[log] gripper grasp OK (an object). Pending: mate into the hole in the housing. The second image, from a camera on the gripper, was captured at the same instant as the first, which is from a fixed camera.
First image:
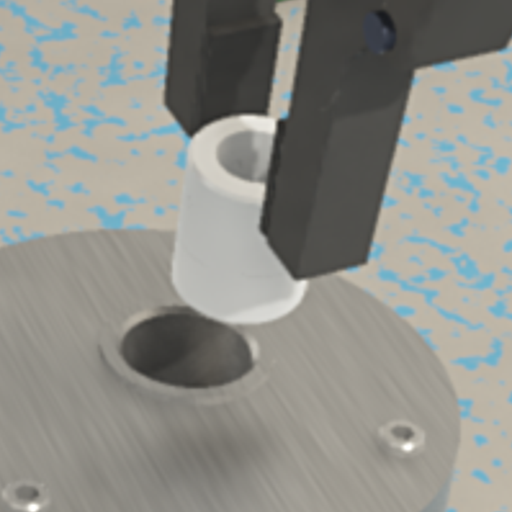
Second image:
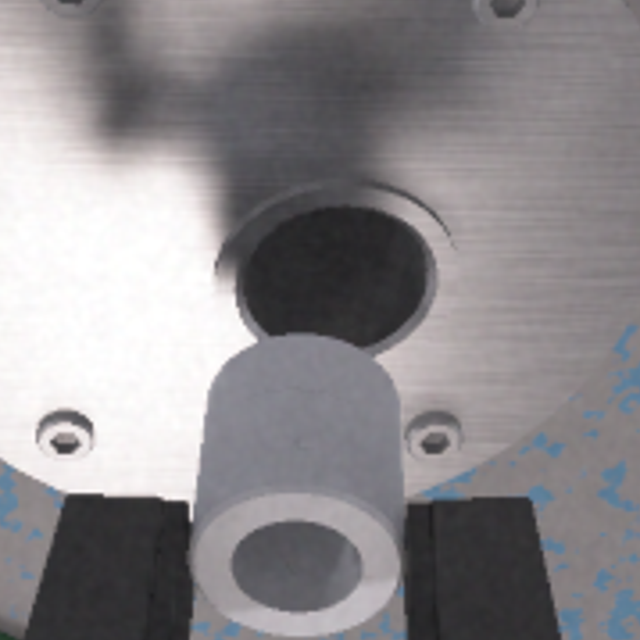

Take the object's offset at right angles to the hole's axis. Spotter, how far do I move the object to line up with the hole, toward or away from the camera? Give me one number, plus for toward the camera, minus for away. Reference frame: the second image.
+3.3 mm
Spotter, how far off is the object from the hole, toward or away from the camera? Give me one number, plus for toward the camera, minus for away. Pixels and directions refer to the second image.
-3.3 mm
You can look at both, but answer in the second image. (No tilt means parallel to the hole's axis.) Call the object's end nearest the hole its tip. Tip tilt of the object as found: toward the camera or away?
As found, the tip is tilted 4° away from the camera.
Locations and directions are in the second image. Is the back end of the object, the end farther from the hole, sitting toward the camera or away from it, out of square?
Toward the camera
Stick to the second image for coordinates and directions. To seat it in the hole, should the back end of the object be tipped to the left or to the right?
right
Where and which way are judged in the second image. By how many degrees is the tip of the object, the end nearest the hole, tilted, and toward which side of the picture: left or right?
7° to the right
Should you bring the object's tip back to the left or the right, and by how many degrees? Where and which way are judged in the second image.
The left, 7°
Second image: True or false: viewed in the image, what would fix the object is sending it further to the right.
True
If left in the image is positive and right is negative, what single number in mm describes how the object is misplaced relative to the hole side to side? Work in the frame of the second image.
+5.2 mm
